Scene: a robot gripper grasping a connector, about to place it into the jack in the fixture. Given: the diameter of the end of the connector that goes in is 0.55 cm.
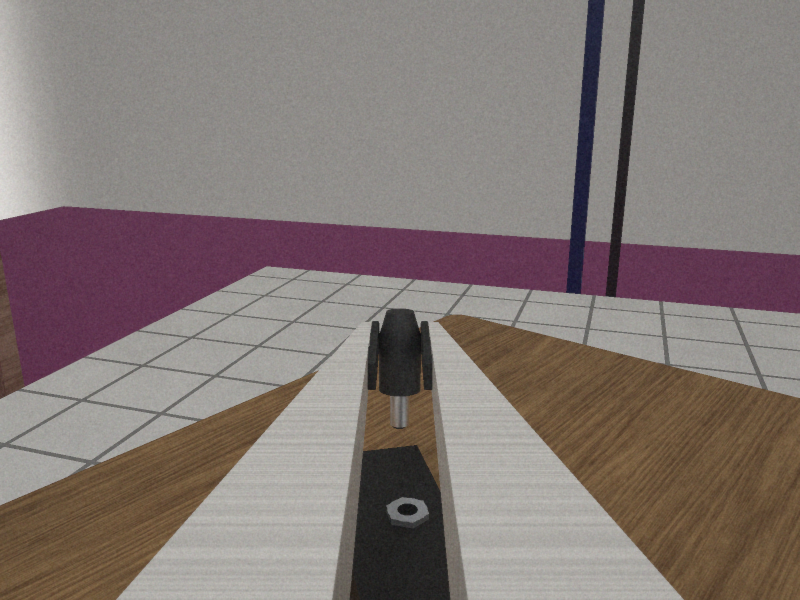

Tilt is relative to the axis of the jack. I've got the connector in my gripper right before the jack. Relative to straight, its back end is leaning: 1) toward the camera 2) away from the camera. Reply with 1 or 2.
2

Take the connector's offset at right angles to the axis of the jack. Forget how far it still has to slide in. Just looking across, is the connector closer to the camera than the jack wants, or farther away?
farther away

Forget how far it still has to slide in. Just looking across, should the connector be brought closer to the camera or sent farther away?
closer

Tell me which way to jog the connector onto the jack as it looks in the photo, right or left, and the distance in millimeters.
Right, 2.4 millimeters

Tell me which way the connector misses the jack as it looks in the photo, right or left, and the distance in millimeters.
Left, 2.4 millimeters

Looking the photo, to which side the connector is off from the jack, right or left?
Left
